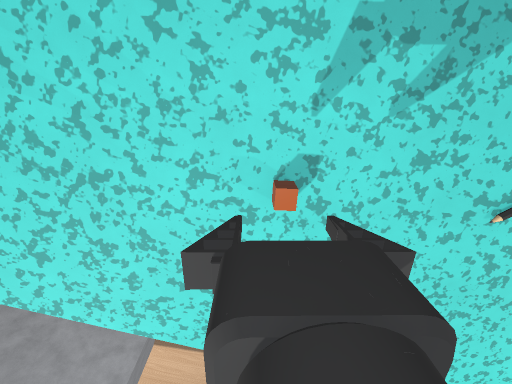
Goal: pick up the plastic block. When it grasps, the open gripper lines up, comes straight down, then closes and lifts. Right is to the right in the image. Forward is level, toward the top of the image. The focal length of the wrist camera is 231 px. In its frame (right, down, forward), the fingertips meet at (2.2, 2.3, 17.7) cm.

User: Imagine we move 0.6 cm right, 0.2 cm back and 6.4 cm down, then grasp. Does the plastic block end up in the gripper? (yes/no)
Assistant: yes
